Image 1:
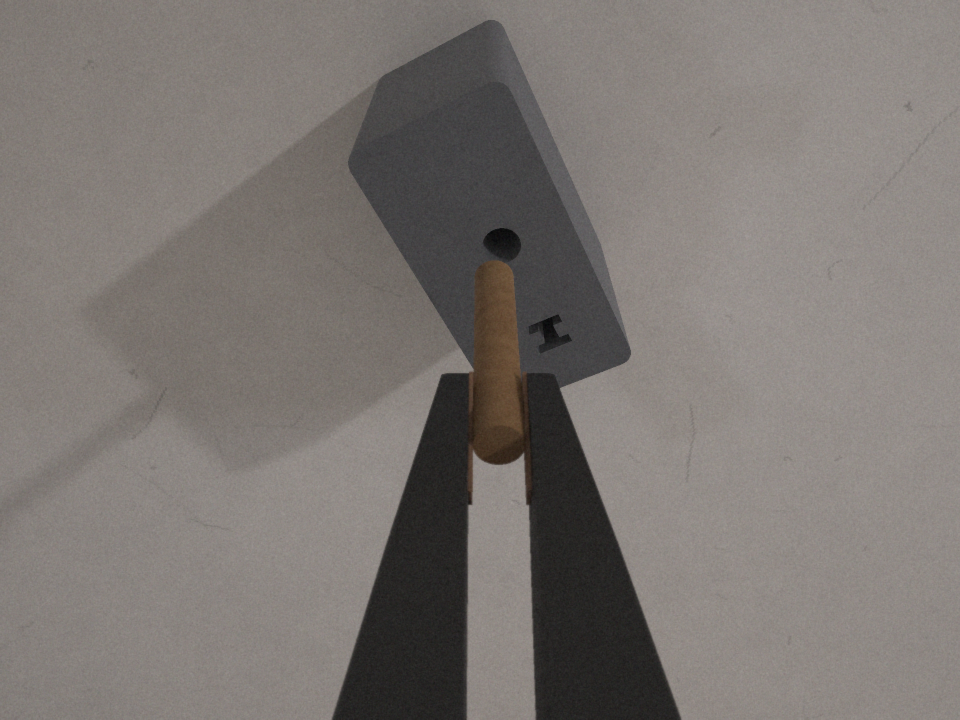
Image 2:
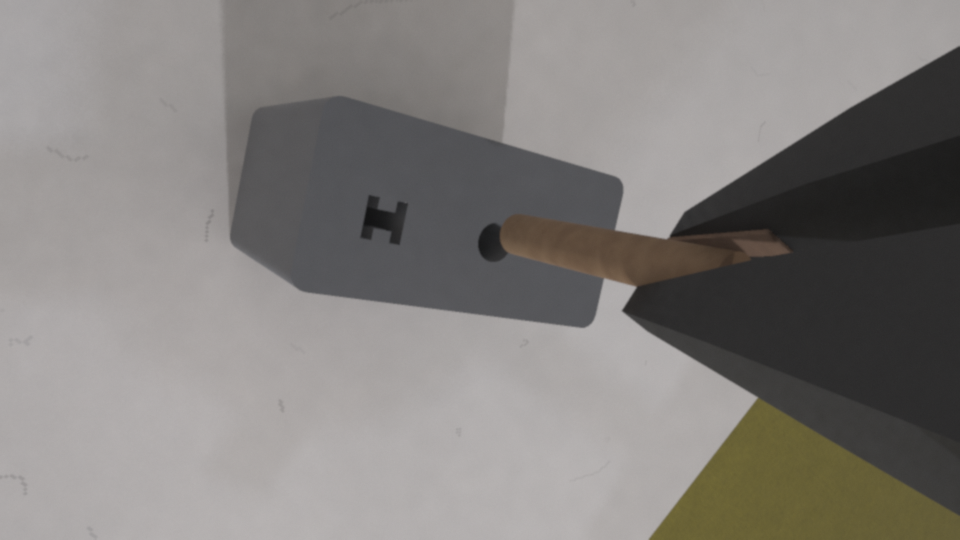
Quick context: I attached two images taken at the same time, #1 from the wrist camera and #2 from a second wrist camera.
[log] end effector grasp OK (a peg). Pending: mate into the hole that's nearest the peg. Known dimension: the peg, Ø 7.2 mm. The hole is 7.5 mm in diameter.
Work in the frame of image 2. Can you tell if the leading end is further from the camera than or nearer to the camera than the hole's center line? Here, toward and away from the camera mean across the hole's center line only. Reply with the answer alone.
Nearer
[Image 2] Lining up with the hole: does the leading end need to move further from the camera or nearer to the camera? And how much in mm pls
1 mm further
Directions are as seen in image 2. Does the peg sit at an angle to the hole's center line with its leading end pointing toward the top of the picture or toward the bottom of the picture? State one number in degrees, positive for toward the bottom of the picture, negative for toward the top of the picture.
0
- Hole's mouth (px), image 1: (501, 245)
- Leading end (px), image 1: (494, 277)
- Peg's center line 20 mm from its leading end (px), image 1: (495, 337)
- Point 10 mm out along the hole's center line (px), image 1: (503, 271)
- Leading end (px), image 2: (517, 234)
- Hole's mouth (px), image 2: (494, 242)
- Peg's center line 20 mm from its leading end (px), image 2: (591, 250)
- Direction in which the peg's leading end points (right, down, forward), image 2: [-0.51, -0.17, 0.85]
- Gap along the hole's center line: 8 mm
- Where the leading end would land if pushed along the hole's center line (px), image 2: (491, 228)
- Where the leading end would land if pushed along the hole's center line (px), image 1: (493, 256)
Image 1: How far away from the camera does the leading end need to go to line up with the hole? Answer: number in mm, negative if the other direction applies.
-2
